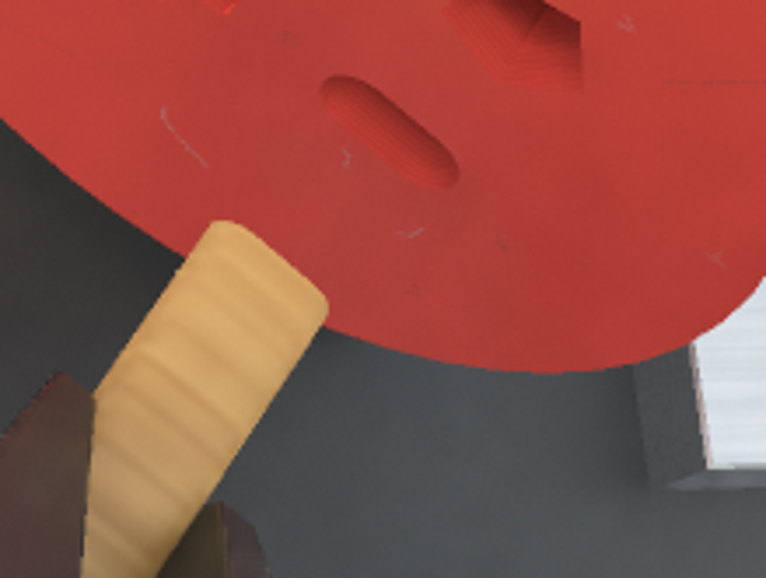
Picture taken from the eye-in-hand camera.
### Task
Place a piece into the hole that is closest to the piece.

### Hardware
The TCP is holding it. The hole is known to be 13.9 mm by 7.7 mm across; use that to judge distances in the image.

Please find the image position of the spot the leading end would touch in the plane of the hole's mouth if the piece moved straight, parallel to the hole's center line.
(357, 139)
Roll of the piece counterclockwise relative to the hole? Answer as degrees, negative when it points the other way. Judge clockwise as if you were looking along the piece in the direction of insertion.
-2.3
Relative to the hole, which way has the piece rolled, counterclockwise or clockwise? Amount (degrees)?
Clockwise, 2.3 degrees
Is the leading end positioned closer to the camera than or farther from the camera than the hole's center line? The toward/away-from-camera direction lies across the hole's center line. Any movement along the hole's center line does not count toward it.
Farther
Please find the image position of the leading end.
(269, 270)
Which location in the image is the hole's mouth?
(389, 133)
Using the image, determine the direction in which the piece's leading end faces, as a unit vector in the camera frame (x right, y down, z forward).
[0.50, -0.77, 0.39]
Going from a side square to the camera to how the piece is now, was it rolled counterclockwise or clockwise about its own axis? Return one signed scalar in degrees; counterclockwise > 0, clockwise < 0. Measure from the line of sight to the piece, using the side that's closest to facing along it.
-12.2
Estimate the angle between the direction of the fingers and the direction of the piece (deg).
50.2 degrees
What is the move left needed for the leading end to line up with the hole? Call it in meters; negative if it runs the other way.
-0.002
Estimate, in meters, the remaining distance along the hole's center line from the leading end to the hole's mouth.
0.015 m
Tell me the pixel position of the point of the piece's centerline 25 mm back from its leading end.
(109, 506)
